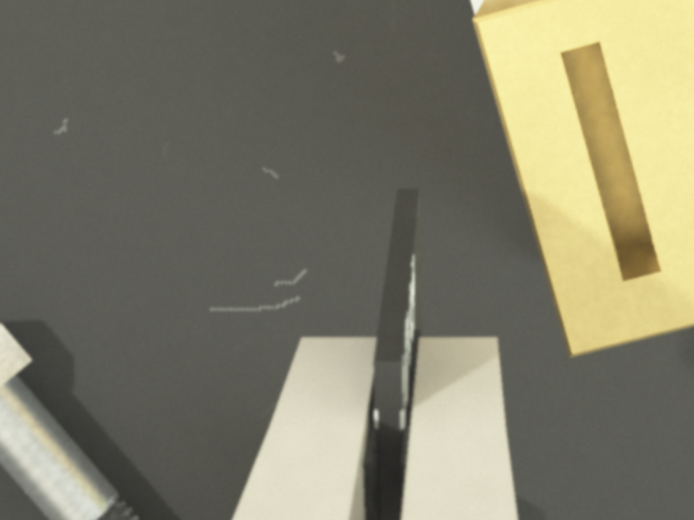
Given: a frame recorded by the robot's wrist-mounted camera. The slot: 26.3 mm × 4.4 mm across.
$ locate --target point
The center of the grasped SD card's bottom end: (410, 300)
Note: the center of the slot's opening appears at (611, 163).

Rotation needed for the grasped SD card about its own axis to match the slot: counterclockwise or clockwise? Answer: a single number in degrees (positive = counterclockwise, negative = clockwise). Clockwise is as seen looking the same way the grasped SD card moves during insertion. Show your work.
Across its leading end, its midline runs from (400, 300) to (421, 300)
Matched to the slot, that would run from (400, 303) to (421, 298)
So it's rolled about 16° clockwise
=> 16
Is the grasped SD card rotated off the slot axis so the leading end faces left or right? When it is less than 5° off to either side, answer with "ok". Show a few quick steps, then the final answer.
Leading end at (410, 300)
30 mm back along its center line: (393, 487)
If it were straight, that would be at (370, 424)
The difference has a component of 20.6 px right
At about 13.22 px/mm, that's 20.6 / 13.22 = 1.6 mm
Its rear end leans asin(1.6 / 30) = 3° that way, so its leading end points left
=> ok
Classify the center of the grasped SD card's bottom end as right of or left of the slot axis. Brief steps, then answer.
Leading end at (410, 300), slot at (611, 163)
Gap along the axis ≈ 16.8 mm
Pushed straight in, it lands at (426, 254)
Its miss has a component of 184.9 px left
Scale that way ≈ 9.18 px/mm
Offset = 184.9 / 9.18 = 20.1 mm
=> Left
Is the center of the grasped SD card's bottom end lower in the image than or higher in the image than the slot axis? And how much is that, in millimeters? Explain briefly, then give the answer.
Leading end at (410, 300), slot at (611, 163)
Gap along the axis ≈ 16.8 mm
Pushed straight in, it lands at (426, 254)
Its miss has a component of 92.8 px down in the image
Scale that way ≈ 8.91 px/mm
Offset = 92.8 / 8.91 = 10.4 mm
=> Lower, 10.4 mm
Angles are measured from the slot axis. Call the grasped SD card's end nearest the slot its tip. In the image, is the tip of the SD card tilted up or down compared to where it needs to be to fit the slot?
up
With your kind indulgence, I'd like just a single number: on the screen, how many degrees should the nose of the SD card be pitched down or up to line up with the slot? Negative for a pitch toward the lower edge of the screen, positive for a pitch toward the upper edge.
-10°
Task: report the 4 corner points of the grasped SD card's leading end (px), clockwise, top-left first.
(397, 187), (419, 187), (423, 406), (402, 406)
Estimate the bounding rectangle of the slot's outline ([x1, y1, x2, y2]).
[559, 41, 661, 281]
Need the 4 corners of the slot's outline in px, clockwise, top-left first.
(559, 52), (599, 41), (661, 271), (622, 281)
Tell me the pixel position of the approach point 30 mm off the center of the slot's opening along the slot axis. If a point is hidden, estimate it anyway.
(629, 234)
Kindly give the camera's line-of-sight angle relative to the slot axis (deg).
12°
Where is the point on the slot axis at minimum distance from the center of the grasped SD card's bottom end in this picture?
(620, 199)
